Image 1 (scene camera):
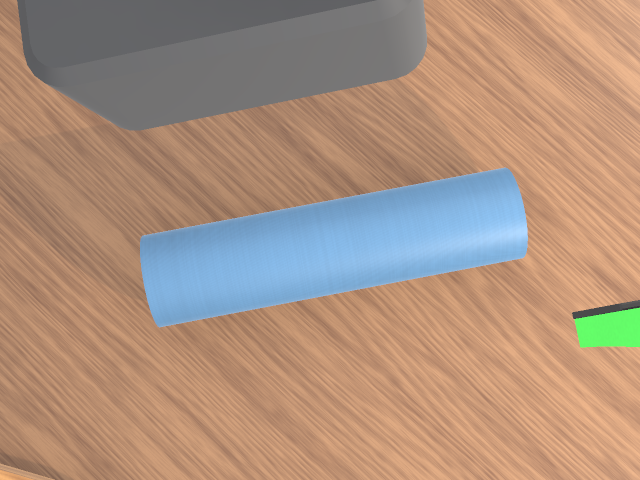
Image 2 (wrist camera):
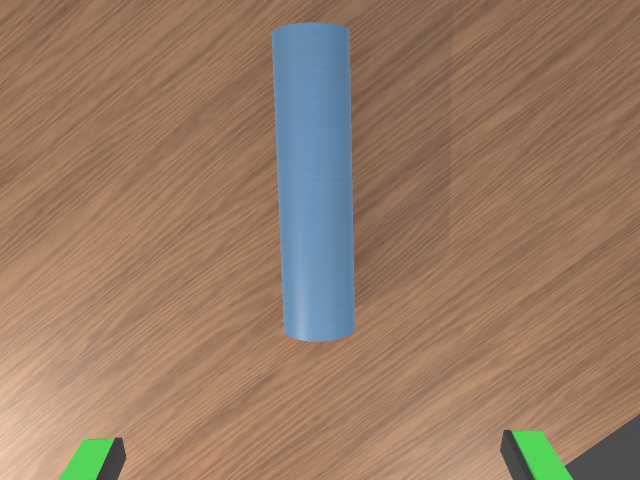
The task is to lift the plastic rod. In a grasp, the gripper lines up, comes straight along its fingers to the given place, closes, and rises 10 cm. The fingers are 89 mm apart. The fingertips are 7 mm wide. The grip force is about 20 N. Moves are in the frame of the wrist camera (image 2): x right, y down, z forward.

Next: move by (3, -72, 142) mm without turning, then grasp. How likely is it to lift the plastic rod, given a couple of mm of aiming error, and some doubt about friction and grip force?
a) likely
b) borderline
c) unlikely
b

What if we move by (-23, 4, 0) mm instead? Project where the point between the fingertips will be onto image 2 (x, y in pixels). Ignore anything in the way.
(218, 457)

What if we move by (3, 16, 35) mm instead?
(324, 450)

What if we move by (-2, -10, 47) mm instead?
(310, 354)

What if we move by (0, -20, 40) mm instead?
(315, 328)

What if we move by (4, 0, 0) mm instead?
(332, 443)

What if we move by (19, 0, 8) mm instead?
(389, 428)
